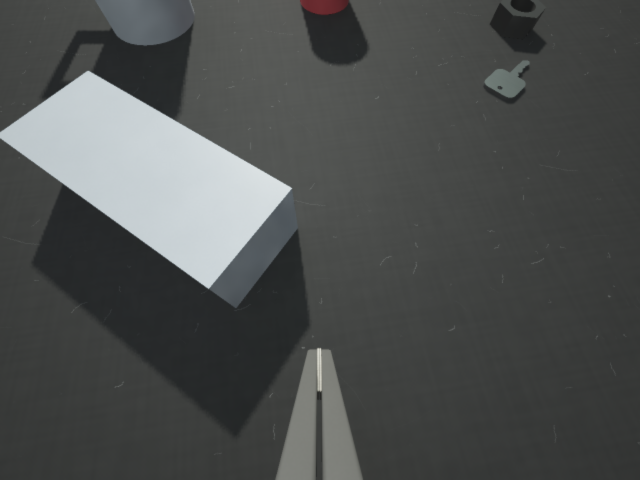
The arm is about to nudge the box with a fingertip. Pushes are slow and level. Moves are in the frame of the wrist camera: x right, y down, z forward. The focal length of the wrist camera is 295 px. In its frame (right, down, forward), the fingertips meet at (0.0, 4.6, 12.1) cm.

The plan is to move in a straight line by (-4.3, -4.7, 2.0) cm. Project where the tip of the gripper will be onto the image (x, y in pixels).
(230, 238)

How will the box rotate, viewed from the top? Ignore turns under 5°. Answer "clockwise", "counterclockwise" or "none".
none

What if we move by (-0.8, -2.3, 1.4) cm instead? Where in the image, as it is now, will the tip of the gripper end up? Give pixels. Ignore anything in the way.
(301, 290)

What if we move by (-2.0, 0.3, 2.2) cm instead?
(277, 342)

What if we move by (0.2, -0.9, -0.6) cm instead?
(324, 335)
